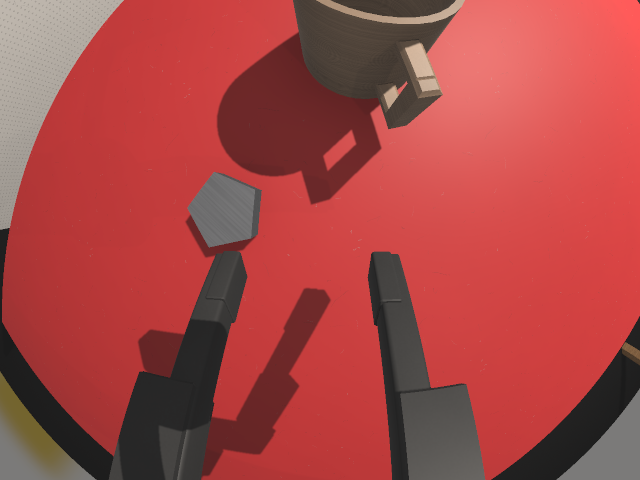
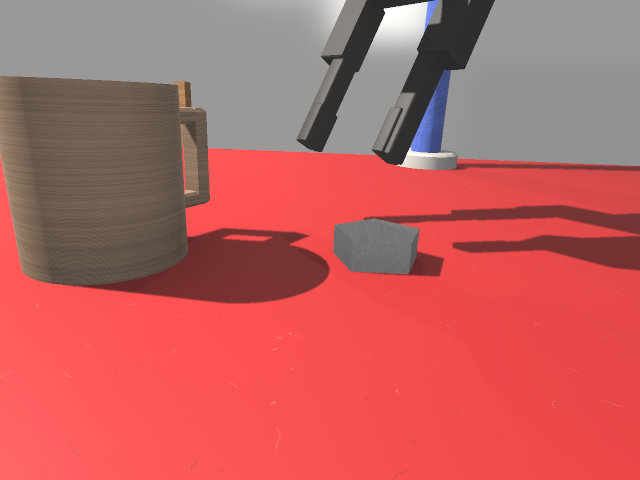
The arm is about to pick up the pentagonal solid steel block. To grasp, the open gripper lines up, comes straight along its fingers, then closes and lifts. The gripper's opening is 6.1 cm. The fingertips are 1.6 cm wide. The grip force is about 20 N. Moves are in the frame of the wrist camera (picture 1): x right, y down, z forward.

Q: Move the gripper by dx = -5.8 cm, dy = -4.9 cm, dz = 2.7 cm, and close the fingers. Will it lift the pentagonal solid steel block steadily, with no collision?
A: No
